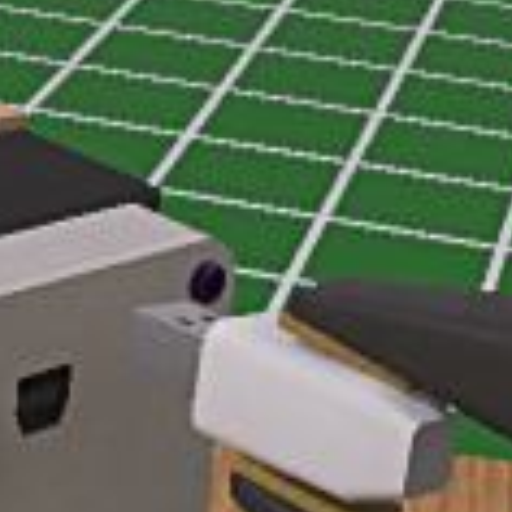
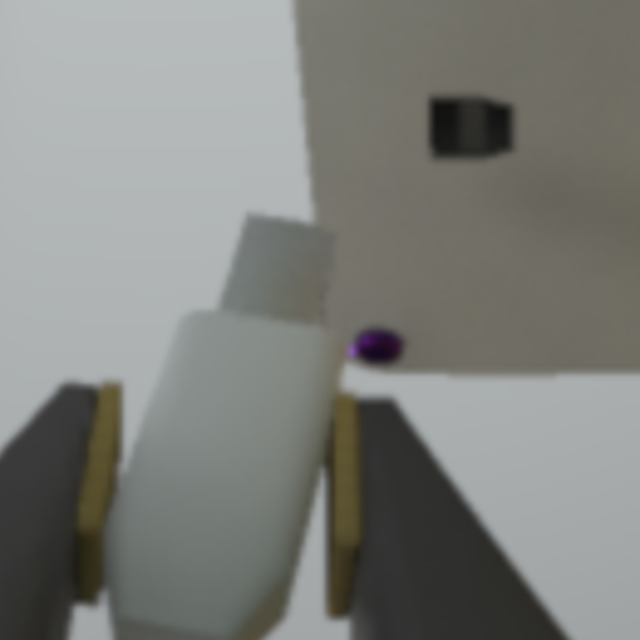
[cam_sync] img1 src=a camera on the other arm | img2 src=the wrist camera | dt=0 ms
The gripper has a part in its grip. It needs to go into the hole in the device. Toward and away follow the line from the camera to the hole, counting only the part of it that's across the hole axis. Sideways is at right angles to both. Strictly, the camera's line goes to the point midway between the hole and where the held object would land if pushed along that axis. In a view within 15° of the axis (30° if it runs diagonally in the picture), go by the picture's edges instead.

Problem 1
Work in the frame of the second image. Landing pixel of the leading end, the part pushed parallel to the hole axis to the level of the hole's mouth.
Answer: [316, 122]

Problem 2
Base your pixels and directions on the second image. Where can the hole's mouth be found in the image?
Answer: [472, 129]

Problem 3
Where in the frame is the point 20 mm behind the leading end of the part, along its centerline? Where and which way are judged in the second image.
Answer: [237, 438]

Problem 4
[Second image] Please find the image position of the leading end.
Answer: [290, 248]

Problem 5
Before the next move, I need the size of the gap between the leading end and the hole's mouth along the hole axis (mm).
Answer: 15.4

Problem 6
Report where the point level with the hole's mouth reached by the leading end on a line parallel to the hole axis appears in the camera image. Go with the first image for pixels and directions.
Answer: [56, 288]

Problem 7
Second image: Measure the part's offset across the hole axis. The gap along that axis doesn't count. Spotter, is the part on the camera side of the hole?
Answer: No

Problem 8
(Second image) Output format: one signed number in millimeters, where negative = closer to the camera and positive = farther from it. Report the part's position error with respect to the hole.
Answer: 1.2

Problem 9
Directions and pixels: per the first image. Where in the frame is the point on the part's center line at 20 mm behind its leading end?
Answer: [289, 396]

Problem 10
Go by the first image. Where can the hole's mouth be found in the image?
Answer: [43, 400]

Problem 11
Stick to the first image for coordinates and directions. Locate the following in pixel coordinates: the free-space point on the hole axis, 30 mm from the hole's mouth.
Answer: [233, 502]

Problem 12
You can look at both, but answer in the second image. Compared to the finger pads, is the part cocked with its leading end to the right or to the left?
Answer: right

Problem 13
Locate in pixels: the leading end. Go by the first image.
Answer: [153, 336]

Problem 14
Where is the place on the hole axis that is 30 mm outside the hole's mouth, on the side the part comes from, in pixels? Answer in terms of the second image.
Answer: [446, 395]

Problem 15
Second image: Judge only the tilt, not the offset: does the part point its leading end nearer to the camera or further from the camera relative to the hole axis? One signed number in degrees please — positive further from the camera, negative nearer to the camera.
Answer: -0.8

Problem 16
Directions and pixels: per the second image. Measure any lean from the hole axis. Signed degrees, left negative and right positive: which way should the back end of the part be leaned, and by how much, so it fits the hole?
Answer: +2.4°

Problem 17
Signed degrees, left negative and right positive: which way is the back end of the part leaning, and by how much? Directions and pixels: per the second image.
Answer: -2.4°
